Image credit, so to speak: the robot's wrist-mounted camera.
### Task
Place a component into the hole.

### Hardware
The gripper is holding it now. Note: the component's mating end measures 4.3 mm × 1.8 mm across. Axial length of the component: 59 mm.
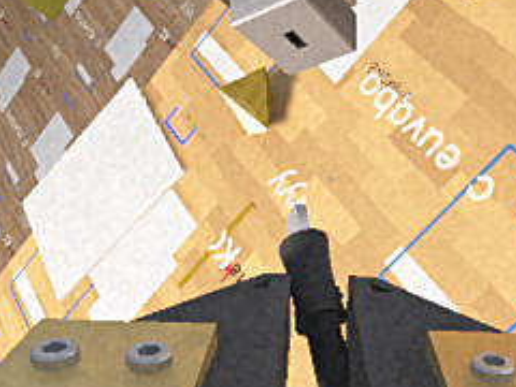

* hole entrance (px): (295, 39)
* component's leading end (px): (295, 212)
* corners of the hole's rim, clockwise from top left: (282, 34), (292, 30), (308, 45), (298, 49)
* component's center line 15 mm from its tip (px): (314, 293)
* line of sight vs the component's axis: 55°
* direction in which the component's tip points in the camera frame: [-0.22, -0.89, 0.39]
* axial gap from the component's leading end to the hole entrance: 0.0300 m
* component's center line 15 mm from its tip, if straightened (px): (295, 304)
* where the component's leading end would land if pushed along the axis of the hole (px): (295, 40)
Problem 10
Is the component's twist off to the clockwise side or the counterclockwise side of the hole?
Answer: clockwise
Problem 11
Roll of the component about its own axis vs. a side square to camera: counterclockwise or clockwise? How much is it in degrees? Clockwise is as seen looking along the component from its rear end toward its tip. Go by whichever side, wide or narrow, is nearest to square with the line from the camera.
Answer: Hard to tell from this view: probably between 48° clockwise and 17° clockwise. I'd look again from closer, or from another side.
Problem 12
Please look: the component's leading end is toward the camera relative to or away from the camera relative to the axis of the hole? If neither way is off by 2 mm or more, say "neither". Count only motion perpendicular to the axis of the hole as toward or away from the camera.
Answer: neither
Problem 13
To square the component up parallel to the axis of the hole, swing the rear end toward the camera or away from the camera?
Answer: away
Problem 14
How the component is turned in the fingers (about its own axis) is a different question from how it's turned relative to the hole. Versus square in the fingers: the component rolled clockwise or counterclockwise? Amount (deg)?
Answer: Can't tell exactly from this view: somewhere between 35° clockwise and 4° clockwise. I'd look again from closer, or from another side.
